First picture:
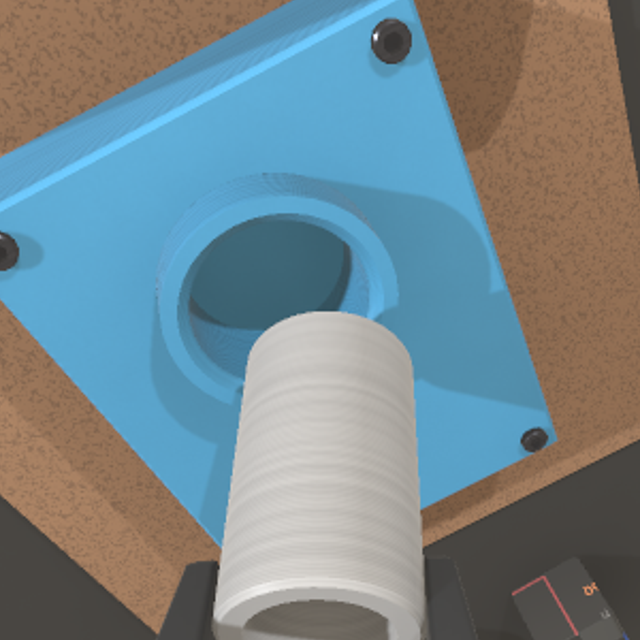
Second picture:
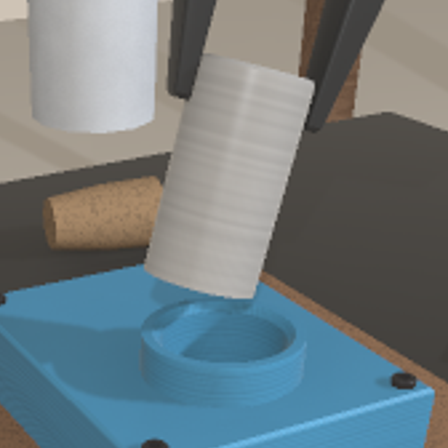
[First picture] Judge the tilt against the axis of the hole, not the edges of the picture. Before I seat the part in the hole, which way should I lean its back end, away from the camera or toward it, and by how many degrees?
Toward the camera, by 7 degrees.
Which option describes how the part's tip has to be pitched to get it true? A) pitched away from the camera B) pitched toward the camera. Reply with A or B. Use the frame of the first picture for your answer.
A
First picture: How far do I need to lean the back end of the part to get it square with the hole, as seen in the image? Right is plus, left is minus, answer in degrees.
17°
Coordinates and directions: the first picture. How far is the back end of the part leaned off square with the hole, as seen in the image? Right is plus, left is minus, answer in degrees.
-17°
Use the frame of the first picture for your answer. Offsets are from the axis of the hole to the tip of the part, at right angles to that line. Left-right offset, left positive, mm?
-3.5 mm
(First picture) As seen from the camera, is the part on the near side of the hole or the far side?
far
